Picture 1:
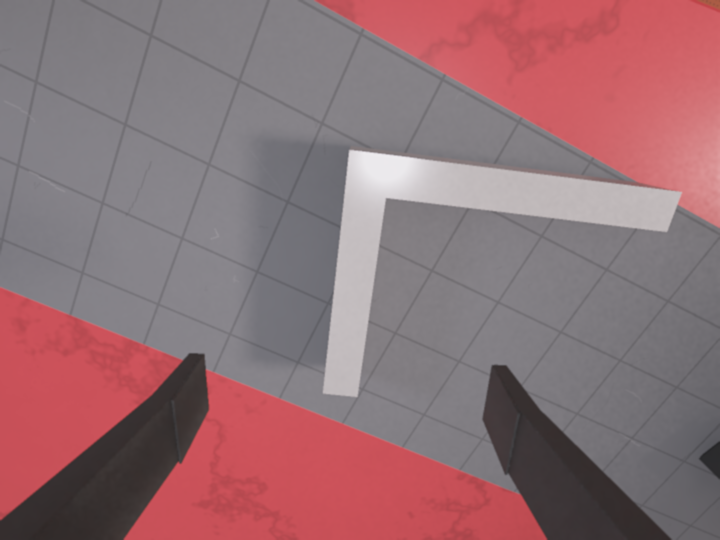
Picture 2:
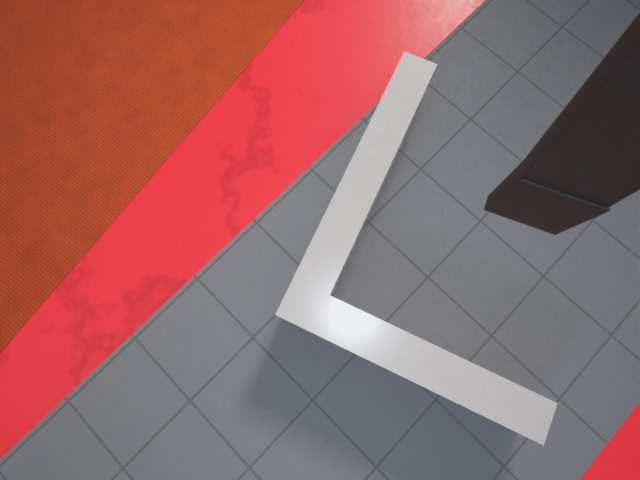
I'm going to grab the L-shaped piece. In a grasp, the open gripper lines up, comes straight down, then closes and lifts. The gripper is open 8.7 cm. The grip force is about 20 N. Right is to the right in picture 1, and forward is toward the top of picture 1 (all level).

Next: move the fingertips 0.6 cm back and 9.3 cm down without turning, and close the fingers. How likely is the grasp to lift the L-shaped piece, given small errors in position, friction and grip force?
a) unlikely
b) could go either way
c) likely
b
